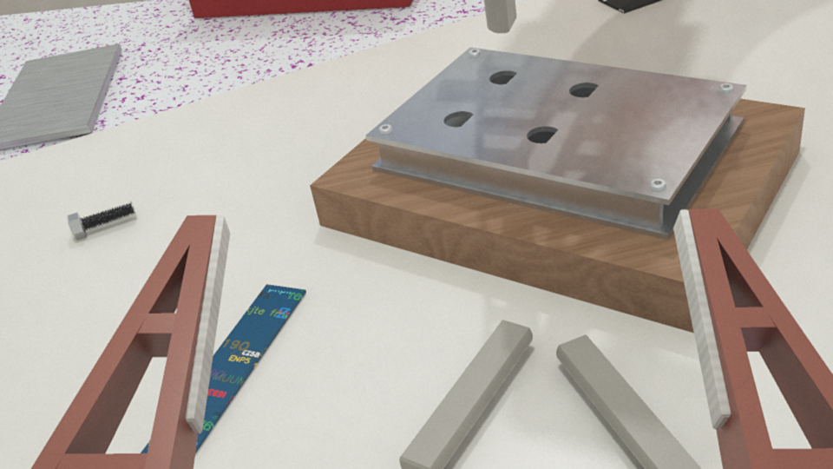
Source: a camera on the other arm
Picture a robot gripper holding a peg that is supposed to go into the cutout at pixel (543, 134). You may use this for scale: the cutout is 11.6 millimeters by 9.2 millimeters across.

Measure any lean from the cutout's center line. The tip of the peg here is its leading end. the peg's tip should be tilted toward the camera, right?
yes
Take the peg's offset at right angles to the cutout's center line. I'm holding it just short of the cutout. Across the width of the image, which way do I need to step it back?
To the right.
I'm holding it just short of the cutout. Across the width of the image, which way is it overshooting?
To the left.
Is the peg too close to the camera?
No.
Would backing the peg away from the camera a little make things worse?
Yes
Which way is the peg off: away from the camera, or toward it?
away
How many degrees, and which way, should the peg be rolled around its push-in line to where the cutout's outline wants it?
12° clockwise.
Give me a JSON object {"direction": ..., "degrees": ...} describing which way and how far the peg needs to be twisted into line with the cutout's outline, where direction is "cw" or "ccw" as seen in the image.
{"direction": "cw", "degrees": 12}
